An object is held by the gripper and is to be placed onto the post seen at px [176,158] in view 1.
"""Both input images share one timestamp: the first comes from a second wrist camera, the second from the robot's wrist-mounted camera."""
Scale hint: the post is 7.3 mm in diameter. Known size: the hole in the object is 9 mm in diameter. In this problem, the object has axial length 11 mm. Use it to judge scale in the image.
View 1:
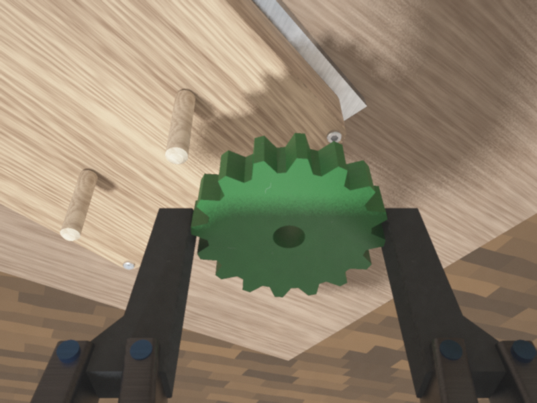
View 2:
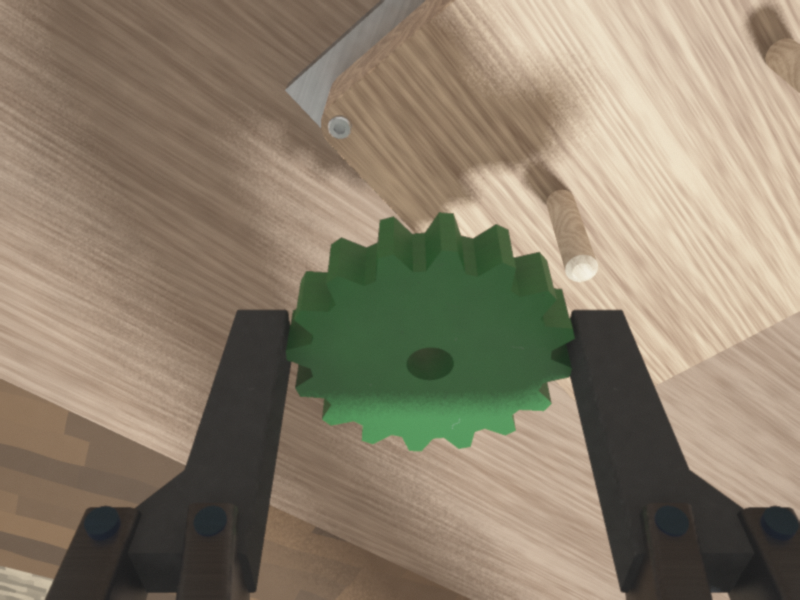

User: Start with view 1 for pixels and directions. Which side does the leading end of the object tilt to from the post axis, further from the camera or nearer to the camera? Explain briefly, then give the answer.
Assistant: If it were straight, the object would be seen about 48° from end-on
It's seen about 43° from end-on
Its tail end leans 48 - 43 = 5° nearer to the camera, so its leading end points further from the camera
Answer: Further

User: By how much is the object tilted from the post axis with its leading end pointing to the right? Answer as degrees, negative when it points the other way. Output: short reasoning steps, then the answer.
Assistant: Leading end at (287, 210)
10 mm back along its center line: (288, 234)
If it were straight, that would be at (289, 236)
The difference has a component of 1.3 px to the left
At about 3.57 px/mm, that's 1.3 / 3.57 = 0.4 mm
Its tail end leans asin(0.4 / 10) = 2° that way, so its leading end points to the right
Answer: 2
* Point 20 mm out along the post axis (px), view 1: (169, 205)
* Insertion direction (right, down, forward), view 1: [-0.03, -0.73, 0.68]
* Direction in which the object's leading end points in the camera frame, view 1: [0.00, -0.66, 0.75]
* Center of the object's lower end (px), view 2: (428, 324)
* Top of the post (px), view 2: (582, 271)
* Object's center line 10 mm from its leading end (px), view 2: (430, 360)
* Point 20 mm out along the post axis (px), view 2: (600, 326)
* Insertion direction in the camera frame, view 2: [0.03, -0.58, 0.81]
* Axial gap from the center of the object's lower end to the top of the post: 21.7 mm
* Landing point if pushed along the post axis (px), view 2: (428, 264)
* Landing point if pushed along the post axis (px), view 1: (284, 159)
